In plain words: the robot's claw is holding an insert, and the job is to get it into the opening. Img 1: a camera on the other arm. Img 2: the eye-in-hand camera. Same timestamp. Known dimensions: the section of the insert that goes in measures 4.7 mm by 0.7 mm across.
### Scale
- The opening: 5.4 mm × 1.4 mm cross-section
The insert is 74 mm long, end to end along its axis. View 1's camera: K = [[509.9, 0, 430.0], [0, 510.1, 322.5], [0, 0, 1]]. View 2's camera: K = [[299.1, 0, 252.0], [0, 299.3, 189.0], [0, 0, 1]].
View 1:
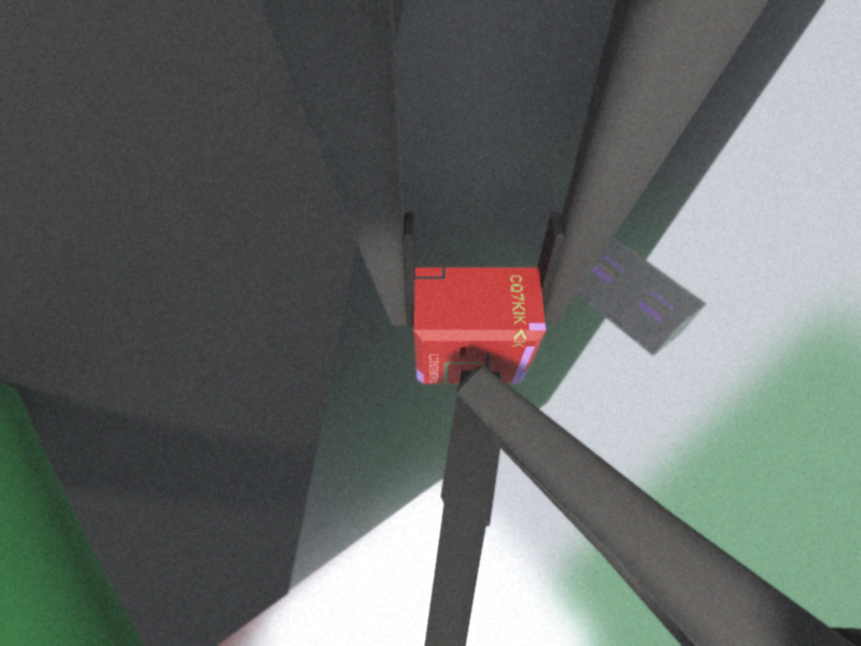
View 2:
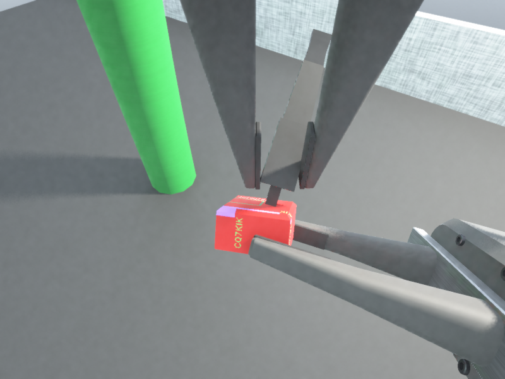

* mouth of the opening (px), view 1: [463, 352]
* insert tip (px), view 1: [489, 358]
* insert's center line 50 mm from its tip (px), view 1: [452, 599]
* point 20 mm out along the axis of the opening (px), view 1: [465, 440]
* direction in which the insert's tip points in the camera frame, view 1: [0.19, -0.78, 0.60]
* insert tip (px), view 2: [270, 205]
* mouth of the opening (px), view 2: [276, 204]
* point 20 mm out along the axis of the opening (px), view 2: [280, 158]
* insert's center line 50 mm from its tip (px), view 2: [305, 89]
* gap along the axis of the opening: 0.7 mm
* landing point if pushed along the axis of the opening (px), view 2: [270, 206]
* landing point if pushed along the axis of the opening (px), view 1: [489, 355]
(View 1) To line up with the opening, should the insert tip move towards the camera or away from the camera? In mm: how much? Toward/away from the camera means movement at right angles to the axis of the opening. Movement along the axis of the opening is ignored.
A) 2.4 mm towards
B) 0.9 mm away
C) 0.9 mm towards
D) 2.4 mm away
A
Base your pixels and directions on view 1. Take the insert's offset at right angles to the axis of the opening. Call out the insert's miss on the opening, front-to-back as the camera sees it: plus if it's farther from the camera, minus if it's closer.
+2.4 mm
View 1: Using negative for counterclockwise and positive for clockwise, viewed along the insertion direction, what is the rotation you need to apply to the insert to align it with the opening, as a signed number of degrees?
+12°
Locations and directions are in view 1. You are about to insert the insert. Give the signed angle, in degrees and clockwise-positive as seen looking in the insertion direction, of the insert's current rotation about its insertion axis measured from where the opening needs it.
-12°
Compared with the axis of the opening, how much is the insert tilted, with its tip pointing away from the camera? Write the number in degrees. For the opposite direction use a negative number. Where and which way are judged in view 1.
12
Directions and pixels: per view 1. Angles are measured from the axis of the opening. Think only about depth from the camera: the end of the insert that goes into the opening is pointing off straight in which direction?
Away from the camera
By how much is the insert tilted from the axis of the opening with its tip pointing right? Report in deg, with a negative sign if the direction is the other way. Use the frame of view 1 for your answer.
10
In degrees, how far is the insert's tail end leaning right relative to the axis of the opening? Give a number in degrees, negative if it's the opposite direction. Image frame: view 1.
-10
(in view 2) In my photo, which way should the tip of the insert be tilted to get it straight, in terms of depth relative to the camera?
Away from the camera
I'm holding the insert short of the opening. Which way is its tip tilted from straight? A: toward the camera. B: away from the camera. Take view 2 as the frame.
A
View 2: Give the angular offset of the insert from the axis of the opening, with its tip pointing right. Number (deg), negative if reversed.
-12
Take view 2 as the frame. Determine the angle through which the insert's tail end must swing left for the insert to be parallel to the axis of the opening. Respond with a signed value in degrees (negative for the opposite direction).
12
